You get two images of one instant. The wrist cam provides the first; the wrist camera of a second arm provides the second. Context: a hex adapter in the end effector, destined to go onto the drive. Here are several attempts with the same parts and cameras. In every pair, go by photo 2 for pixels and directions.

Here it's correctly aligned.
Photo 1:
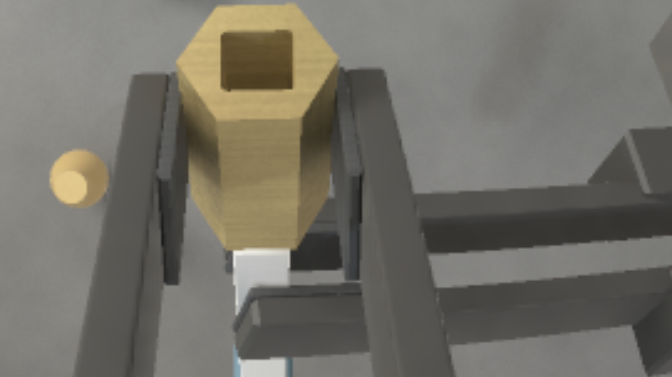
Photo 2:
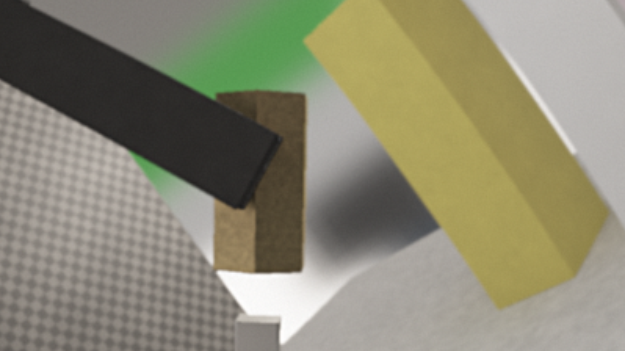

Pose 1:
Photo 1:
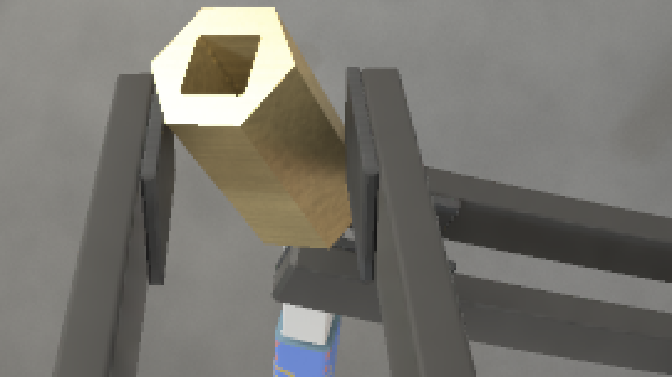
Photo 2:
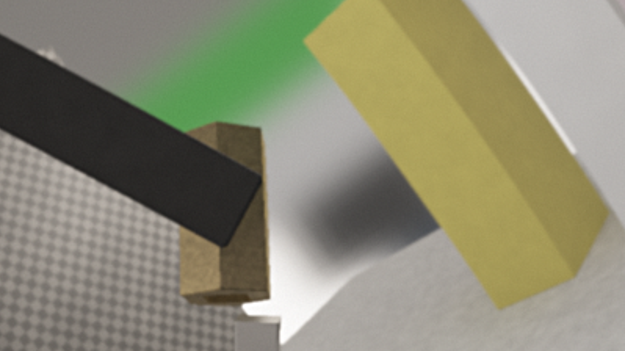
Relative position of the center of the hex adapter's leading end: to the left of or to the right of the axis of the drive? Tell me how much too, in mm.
7.0 mm left
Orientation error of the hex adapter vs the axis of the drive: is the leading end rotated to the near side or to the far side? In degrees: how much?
20° to the near side
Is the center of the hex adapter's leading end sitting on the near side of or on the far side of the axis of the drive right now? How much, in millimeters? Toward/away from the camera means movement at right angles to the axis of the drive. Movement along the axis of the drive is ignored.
0.6 mm to the far side
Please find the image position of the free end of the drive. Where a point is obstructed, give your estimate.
(259, 318)

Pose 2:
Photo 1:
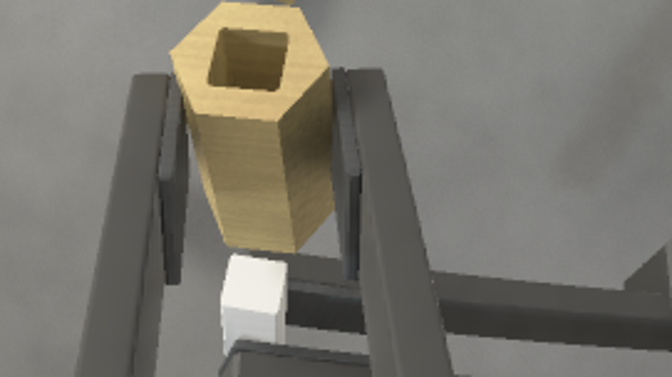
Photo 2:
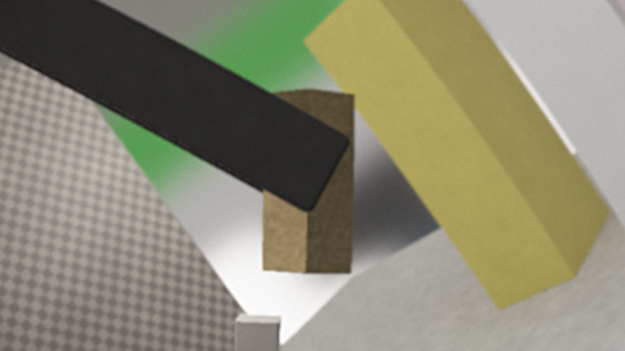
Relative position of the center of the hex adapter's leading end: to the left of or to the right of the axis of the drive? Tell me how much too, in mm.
10.3 mm right
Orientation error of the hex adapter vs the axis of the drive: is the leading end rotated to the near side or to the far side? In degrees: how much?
5° to the near side
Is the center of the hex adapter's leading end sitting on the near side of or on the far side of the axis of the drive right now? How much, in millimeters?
1.8 mm to the near side
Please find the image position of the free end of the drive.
(259, 318)
